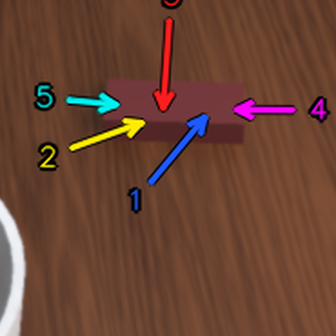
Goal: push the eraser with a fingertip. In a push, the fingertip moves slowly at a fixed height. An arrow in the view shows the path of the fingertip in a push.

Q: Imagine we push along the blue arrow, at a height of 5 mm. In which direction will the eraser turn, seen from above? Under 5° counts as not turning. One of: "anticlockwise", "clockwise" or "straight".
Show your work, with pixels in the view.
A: The push goes from (151, 181) to (204, 117).
In the view, it goes mostly up.
The center of mass is at (175, 111).
The push's line passes right of the center of mass.
Pushing up, right of the center of mass, turns it counterclockwise.
Answer: anticlockwise
